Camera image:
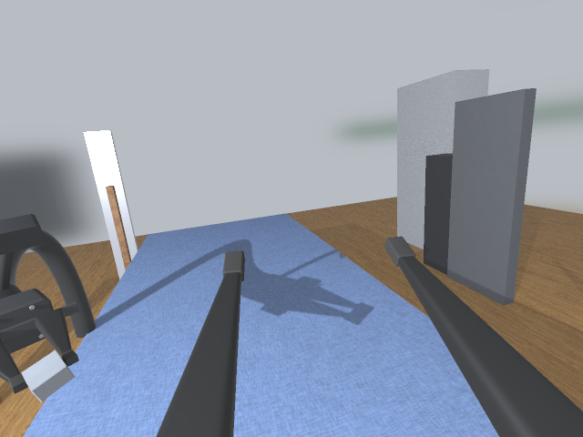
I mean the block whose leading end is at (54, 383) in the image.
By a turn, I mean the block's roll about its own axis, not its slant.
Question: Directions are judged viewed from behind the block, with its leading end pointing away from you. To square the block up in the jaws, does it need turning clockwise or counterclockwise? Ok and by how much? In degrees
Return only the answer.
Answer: counterclockwise, 14 degrees

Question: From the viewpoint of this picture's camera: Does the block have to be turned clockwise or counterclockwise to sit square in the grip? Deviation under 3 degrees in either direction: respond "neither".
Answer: clockwise

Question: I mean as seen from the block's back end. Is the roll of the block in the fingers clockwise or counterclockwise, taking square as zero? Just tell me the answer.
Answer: clockwise
